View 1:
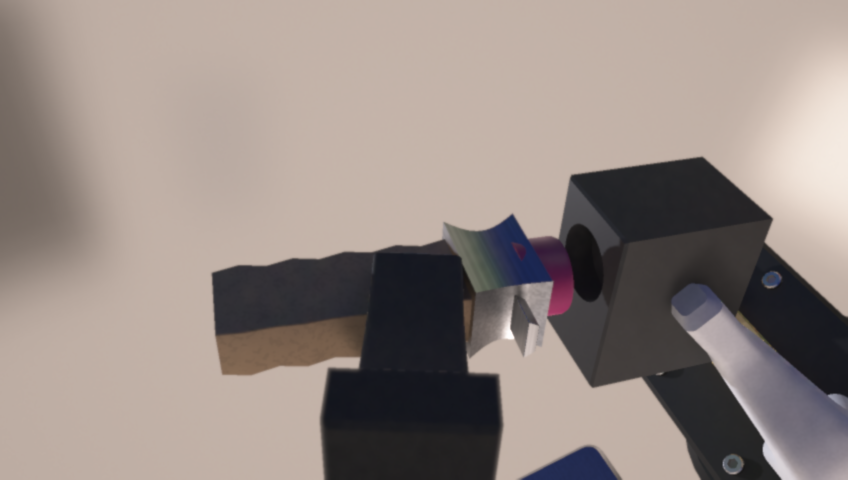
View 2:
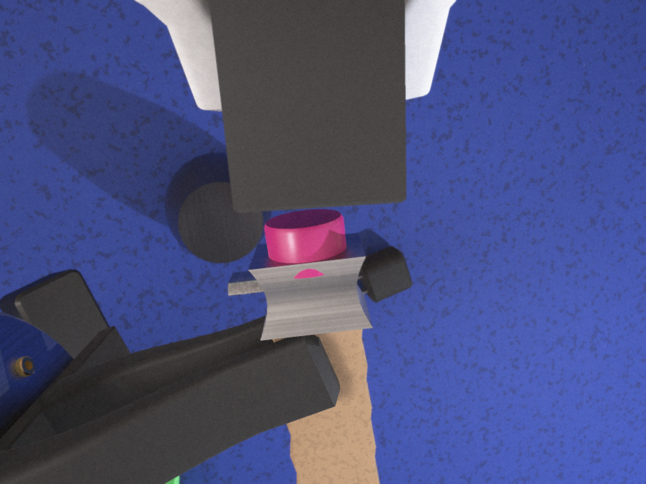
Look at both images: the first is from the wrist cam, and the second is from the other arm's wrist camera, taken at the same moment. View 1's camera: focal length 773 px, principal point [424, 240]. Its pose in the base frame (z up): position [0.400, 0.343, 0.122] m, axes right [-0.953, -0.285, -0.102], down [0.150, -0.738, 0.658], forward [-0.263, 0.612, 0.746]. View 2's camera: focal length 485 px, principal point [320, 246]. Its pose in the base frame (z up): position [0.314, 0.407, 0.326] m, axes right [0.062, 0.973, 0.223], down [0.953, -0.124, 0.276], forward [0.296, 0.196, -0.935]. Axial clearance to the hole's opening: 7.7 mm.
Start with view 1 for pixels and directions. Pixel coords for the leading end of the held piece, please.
[557, 274]
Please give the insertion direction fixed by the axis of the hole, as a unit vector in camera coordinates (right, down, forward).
[0.95, -0.15, 0.27]
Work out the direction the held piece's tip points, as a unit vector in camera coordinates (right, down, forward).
[0.97, -0.12, 0.22]
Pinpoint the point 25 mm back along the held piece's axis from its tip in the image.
[433, 291]
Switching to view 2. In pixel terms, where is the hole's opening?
[319, 178]
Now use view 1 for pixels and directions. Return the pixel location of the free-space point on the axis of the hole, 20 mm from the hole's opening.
[491, 278]
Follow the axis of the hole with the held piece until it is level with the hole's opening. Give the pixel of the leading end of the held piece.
[592, 268]
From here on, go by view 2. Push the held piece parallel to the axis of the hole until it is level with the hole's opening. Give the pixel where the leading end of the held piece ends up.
[300, 178]
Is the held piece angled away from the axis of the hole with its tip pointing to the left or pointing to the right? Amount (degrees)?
left, 3°
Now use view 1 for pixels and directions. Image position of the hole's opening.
[583, 263]
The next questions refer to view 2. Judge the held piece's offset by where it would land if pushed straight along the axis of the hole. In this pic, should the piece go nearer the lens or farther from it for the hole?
Nearer
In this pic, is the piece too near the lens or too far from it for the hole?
Too far
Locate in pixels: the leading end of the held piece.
[303, 218]
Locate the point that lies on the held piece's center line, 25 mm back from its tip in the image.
[318, 334]
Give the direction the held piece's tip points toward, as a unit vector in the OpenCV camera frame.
[-0.12, -0.95, -0.29]
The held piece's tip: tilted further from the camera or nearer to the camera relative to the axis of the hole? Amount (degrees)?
further, 1°
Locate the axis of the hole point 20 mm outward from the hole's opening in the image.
[325, 279]
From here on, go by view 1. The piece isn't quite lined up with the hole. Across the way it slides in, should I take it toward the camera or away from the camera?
away
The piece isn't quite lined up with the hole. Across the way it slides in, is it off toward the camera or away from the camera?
toward
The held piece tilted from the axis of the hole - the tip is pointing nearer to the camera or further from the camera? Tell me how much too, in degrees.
nearer, 3°
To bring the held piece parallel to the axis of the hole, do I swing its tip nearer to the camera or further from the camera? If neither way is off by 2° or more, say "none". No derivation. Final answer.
further
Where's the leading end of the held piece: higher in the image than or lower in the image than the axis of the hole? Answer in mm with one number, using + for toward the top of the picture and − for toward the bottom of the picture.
-1.3
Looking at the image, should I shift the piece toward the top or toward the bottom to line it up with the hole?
Shift it toward the top of the image.
